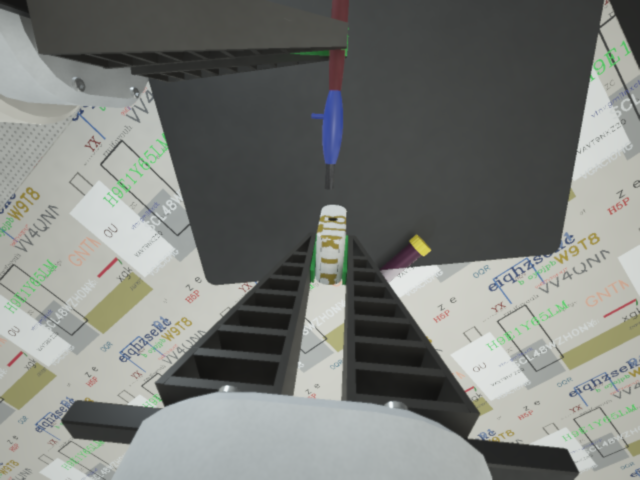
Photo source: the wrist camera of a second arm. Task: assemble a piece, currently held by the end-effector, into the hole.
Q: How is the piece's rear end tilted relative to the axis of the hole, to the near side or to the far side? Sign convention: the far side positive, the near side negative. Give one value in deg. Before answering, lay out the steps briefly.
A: If it were straight, the piece would be seen about 72° from end-on
It's seen about 79° from end-on
Its rear end leans 79 - 72 = 7° to the far side, so its tip points to the near side
So: 7
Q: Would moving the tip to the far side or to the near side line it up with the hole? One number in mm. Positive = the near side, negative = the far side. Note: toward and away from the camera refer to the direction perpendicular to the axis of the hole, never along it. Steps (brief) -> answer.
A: Tip at x=328, y=188, hole at x=332, y=219
Gap along the axis ≈ 11.9 mm
Pushed straight in, it lands at x=327, y=213
Its miss has a component of 5.0 px to the far side
Scale that way ≈ 0.87 px/mm
Offset = 5.0 / 0.87 = 5.7 mm
So: 5.7
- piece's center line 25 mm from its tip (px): x=332, y=128
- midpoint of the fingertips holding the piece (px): x=347, y=42
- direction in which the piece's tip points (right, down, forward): [-0.06, 0.93, 0.36]
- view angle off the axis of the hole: 67 degrees
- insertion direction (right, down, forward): [-0.04, 0.88, 0.47]
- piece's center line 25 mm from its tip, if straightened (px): x=332, y=128
